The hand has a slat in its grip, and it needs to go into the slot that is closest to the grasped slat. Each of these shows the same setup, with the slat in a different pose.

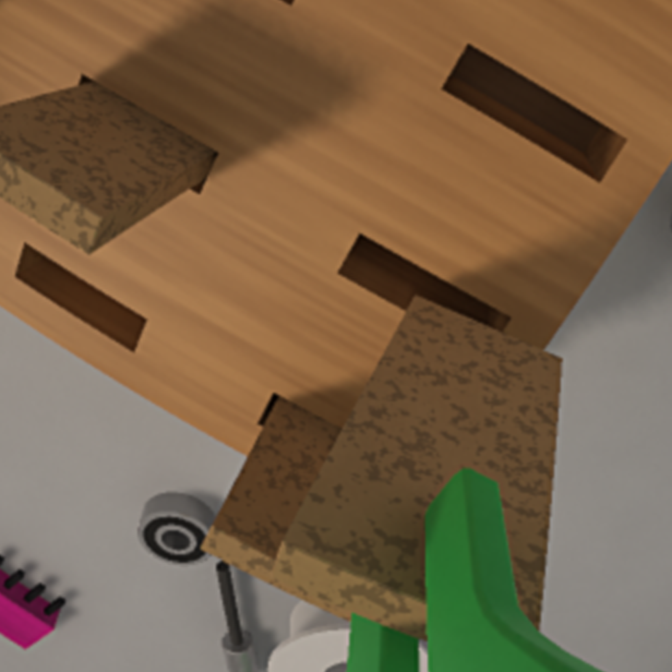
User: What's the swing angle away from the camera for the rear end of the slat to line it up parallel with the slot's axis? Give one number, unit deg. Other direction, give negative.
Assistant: -2
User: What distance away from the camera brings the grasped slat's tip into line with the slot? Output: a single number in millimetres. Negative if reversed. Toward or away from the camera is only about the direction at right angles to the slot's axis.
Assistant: -5
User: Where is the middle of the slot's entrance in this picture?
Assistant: [424, 295]

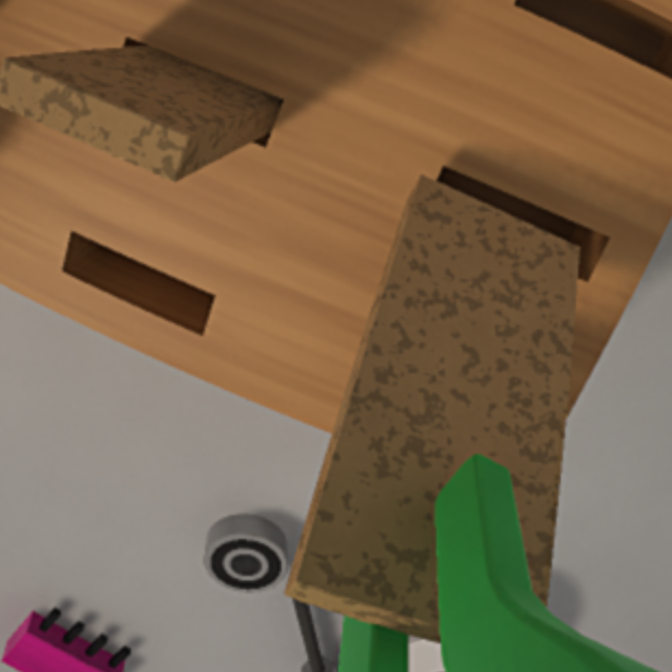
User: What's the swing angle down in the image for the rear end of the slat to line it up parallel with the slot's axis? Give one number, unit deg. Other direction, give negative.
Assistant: -28
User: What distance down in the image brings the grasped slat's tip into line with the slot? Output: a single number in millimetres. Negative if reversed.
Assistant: +2
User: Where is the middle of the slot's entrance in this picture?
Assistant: [517, 225]

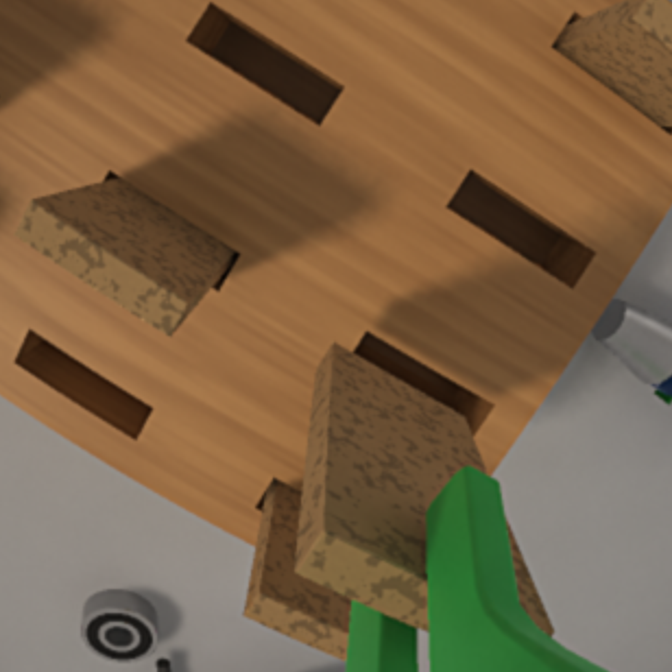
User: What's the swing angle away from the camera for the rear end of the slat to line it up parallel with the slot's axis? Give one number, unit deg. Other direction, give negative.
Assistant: 0
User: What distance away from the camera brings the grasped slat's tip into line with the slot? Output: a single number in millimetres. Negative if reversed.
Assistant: +4
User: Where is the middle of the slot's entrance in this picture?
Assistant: [420, 386]

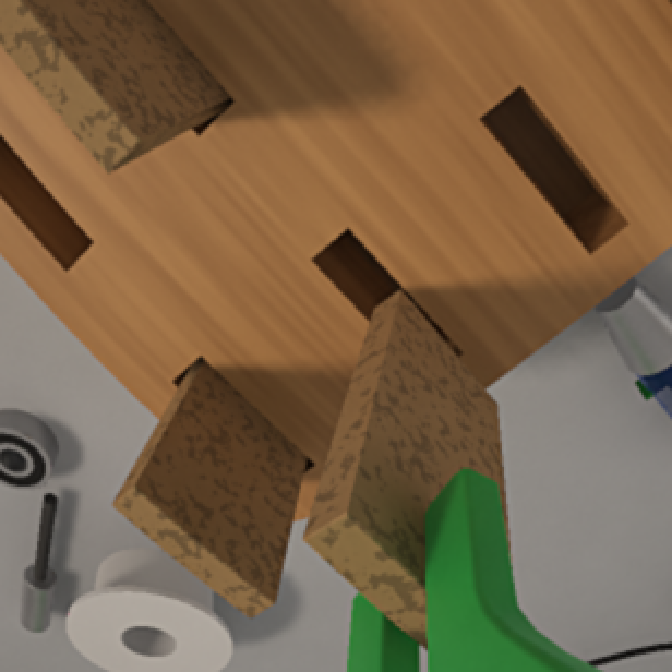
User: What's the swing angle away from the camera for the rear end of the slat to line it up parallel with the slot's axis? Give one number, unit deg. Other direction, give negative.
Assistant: +2
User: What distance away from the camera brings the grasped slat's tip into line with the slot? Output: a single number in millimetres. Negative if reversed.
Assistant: -7
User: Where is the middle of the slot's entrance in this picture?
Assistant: [388, 307]

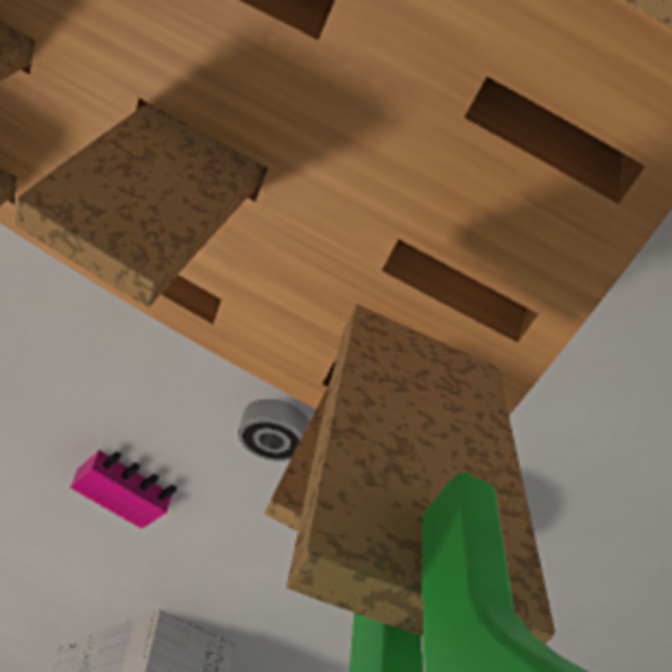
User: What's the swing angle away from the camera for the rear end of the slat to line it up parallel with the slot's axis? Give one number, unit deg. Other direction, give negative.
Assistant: +18
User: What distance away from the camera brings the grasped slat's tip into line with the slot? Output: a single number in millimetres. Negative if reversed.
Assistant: -1
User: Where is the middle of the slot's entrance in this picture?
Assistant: [459, 292]

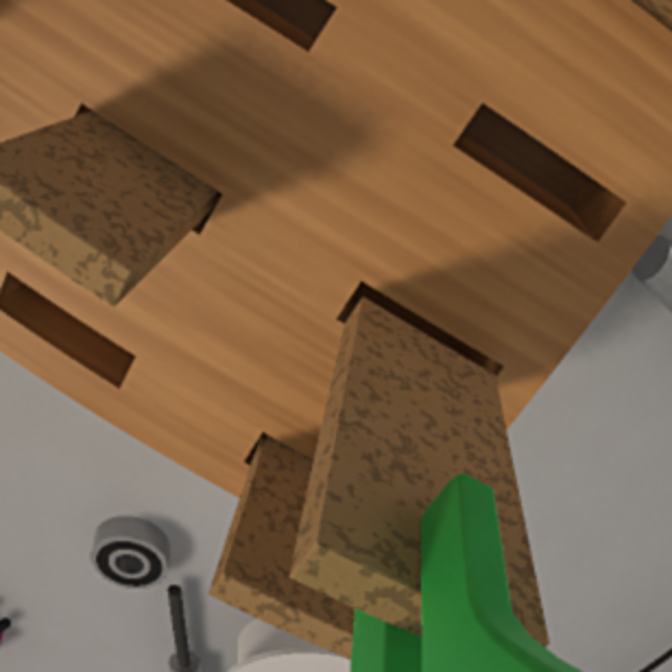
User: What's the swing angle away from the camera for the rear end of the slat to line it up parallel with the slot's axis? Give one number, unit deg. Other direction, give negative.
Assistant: 0
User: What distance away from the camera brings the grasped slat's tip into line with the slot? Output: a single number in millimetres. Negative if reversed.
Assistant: 0
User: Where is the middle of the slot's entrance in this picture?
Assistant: [421, 343]
